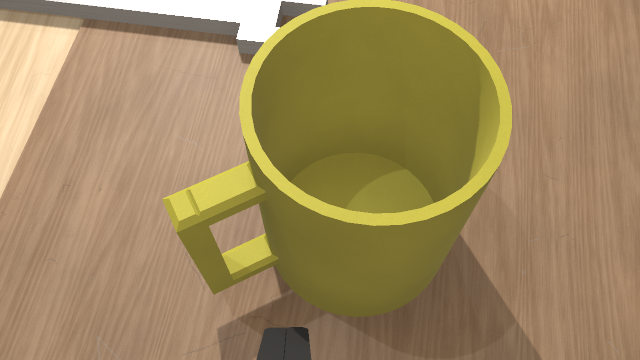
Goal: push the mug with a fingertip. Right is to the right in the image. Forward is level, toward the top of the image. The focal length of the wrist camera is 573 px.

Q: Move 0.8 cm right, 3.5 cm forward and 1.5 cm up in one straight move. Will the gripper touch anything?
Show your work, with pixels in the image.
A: Path of the gripper's tip: (286, 333) to (312, 208)
Height above the table: 5.8 cm to 7.3 cm
After 2.5 cm, a finger hits the mug at (322, 249).
Answer: Yes

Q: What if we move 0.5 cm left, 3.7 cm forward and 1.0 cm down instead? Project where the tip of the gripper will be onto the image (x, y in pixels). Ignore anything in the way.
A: (276, 232)

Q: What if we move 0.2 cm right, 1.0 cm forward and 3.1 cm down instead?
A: (298, 323)
